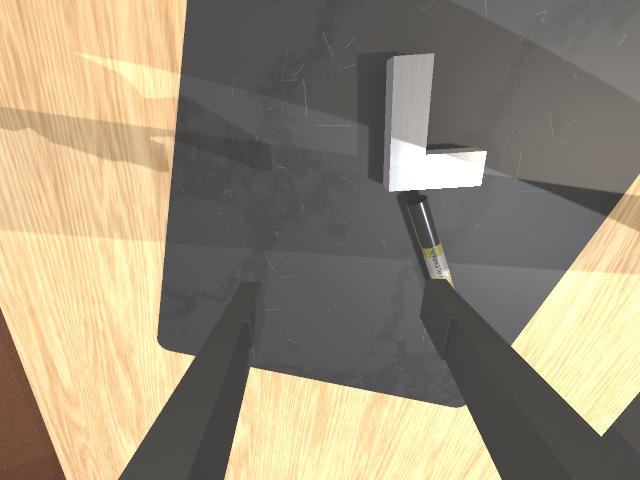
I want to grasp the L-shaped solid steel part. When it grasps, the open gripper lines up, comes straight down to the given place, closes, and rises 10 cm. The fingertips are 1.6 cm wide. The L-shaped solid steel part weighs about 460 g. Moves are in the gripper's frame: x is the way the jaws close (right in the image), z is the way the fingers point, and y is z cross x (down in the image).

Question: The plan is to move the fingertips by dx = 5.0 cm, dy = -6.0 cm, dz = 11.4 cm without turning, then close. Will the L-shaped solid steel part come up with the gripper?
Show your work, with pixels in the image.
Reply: Open fingertips: (358, 122) and (452, 121)
Their height above the table: 1.4 cm
Way in: clear.
The fingers overlap it by 0.6 cm from their tips.
Width at the pads: 2.4 cm
Once gripped, the pads press on it head-on.
Weight: about 460 g
Center of mass: (420, 141), 1.7 cm horizontally from the middle of where it's gripped
The pads can hold that.
Answer: Yes.
